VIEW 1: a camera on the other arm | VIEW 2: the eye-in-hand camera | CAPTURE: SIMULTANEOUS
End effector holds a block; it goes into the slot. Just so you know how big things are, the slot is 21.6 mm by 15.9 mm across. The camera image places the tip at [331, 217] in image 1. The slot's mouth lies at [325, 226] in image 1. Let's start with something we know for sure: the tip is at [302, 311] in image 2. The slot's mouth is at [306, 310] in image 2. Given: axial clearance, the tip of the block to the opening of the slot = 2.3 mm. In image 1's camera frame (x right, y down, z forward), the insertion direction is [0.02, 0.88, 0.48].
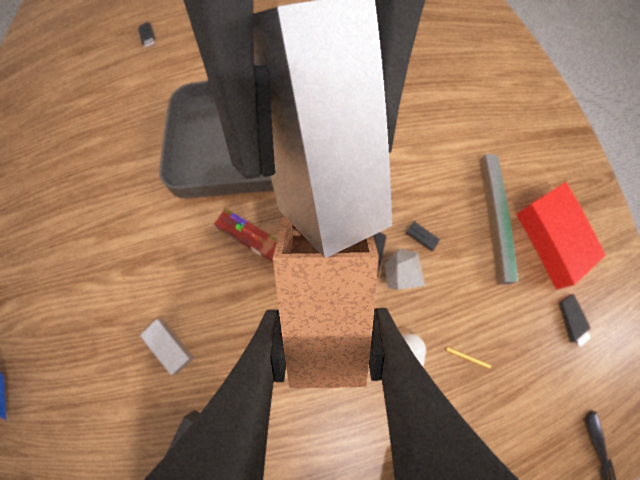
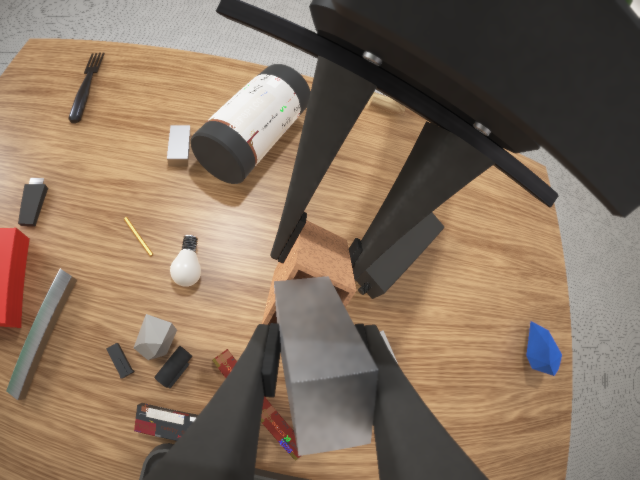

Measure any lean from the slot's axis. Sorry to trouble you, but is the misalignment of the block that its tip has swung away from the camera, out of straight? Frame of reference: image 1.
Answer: Yes

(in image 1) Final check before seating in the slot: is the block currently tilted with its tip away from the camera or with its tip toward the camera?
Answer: It is tilted with its tip 9° away from the camera.

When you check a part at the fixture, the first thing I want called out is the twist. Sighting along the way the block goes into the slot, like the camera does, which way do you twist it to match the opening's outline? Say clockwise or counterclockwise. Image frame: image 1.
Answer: clockwise

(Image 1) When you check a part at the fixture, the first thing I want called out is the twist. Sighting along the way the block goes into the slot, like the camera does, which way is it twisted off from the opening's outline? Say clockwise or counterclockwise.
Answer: counterclockwise

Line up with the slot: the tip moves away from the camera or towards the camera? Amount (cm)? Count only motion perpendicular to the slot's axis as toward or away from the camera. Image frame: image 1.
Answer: away, 0.03 cm

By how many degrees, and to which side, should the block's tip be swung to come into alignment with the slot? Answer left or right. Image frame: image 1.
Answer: 7 degrees, left

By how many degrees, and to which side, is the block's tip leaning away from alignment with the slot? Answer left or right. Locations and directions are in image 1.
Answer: 7 degrees, right

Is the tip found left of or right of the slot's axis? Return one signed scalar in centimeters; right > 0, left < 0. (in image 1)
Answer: 0.14

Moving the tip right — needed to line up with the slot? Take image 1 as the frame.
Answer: no

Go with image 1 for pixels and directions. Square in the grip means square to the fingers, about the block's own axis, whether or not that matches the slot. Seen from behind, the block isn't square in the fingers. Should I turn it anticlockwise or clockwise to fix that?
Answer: clockwise
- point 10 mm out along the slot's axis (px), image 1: [324, 180]
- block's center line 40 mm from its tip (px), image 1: [297, 11]
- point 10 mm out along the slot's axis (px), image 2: [305, 331]
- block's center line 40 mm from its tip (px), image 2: [334, 414]
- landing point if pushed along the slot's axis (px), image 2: [303, 307]
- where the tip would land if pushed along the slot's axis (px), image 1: [331, 227]
